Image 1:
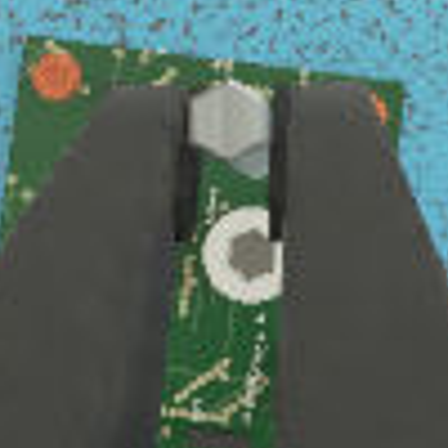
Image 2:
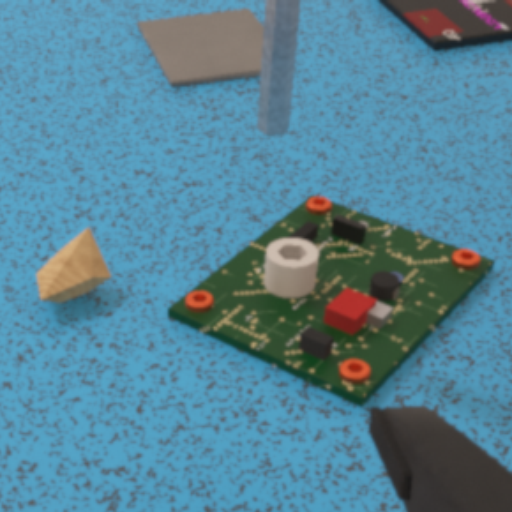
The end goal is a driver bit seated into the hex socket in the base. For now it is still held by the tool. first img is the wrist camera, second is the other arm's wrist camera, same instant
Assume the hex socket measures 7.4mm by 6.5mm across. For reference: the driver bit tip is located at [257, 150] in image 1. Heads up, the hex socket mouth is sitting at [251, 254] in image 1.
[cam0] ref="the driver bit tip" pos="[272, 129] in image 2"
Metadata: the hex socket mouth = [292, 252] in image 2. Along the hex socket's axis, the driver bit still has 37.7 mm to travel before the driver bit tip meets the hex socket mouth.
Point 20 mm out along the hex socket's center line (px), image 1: [244, 258]
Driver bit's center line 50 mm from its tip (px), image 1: [235, 128]
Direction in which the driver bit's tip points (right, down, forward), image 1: [0.07, 0.07, 1.00]
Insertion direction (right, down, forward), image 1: [0.07, 0.07, 1.00]
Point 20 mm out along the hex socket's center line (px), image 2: [299, 179]
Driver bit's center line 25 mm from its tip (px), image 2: [282, 11]
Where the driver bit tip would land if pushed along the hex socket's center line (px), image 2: [261, 275]
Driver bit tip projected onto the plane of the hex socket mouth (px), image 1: [267, 160]
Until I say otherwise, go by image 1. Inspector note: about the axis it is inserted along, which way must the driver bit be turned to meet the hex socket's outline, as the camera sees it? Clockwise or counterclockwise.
clockwise
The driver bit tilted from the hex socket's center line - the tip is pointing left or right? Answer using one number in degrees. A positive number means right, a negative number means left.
0
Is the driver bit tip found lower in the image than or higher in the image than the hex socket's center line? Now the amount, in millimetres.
Higher, 13 mm
